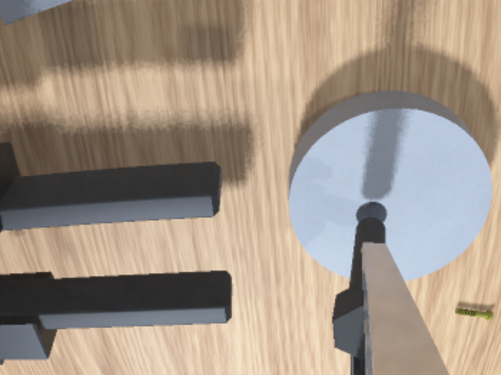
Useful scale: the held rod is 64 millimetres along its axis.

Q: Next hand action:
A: Swing the held rod's rear end 6° right and 12° farther from the camera, pivoting on its tip. Move the held rod 1 mm right. Then guide it straight in.
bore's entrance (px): [371, 214]
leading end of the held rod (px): [370, 230]
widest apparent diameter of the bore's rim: 31 px
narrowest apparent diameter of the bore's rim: 26 px
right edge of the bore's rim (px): [386, 211]
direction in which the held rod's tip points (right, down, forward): [0.15, -0.51, 0.85]
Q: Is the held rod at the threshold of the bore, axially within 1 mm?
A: no
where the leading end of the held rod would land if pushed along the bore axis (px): [367, 215]
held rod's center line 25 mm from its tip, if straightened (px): [380, 275]
